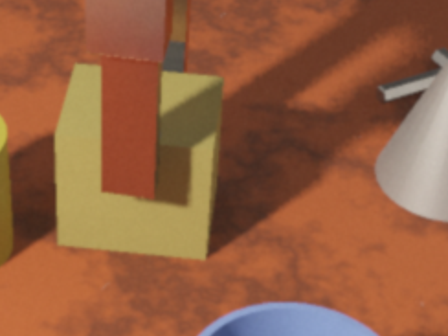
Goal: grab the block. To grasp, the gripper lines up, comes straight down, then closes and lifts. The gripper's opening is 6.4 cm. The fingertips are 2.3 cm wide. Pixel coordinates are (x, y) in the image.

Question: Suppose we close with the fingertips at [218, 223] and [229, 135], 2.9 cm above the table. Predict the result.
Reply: It's held firmly, and lifts cleanly.
